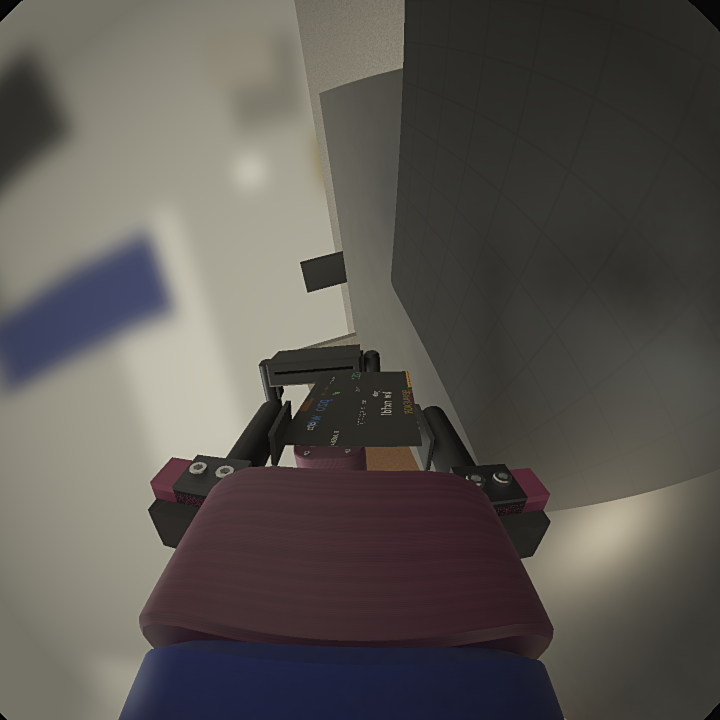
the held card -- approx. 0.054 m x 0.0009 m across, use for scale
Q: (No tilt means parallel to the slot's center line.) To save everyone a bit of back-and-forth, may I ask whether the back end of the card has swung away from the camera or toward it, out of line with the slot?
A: Away
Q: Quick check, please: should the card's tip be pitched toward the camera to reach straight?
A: No
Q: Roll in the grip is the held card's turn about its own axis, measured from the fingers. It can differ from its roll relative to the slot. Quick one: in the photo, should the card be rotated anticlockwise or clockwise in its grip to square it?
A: It should be rotated clockwise in its grip.
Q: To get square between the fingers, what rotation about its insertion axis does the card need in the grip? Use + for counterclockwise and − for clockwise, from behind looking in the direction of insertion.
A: -5°
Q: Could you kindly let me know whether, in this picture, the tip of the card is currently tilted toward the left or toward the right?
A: The tip is tilted toward the right.
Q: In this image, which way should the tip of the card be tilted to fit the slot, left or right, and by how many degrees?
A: Left, 5 degrees
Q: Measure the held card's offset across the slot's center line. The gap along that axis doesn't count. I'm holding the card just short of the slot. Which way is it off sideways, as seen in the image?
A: Right.
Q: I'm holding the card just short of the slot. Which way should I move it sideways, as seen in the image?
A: Left.
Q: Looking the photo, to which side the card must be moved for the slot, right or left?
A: Left
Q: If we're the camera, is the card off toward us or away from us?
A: toward us
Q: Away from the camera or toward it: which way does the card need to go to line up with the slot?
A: away
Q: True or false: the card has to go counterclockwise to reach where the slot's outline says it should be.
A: True.
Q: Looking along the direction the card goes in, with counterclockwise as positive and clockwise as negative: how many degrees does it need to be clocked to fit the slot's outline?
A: 2°
